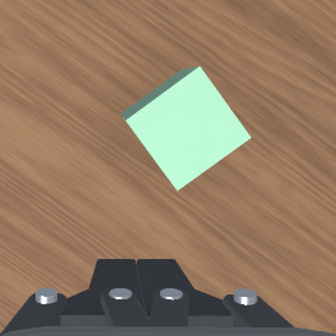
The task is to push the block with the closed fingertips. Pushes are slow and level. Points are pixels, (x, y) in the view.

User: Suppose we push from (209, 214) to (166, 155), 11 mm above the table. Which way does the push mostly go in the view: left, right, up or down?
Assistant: up

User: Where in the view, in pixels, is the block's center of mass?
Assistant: (179, 124)

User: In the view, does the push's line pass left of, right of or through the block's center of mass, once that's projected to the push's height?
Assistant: Left of it

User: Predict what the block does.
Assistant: It slides, and turns clockwise by about 35° (seen from above).
